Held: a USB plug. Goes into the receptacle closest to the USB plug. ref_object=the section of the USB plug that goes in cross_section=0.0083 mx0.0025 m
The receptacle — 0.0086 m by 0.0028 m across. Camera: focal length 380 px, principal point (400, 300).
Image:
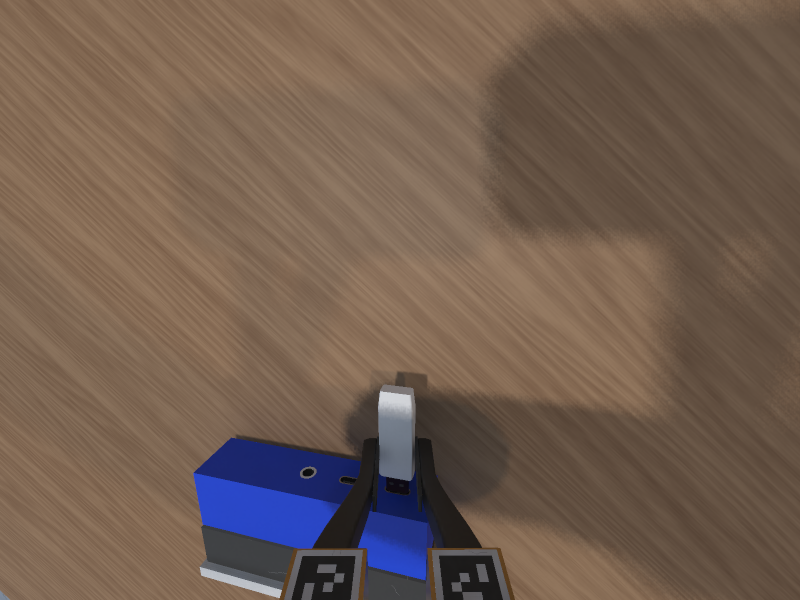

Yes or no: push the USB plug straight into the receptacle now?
Yes. It's lined up and straight, so slide it straight in.

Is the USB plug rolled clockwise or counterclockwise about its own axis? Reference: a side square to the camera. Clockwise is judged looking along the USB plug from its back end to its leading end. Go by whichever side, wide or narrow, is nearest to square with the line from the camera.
Clockwise

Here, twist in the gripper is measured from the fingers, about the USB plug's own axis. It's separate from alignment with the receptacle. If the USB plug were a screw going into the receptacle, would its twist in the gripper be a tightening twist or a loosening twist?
It would be a tightening twist of 15 degrees.

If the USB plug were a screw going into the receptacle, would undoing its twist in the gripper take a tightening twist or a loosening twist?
It would take a loosening twist of 15 degrees.

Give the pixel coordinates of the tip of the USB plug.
(397, 489)

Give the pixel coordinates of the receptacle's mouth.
(397, 490)

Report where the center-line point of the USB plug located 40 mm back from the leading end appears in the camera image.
(396, 390)

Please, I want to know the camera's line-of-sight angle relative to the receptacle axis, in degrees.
47°

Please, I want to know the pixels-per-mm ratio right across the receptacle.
2.8

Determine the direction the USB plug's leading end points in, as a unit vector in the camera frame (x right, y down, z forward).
[0.00, 0.96, 0.29]

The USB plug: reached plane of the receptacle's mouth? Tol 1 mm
Yes

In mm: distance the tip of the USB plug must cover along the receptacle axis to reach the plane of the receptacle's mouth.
0.2 mm

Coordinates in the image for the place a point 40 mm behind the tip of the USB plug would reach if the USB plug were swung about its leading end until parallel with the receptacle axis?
(397, 390)

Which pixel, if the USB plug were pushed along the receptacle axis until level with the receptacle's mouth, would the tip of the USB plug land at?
(397, 490)
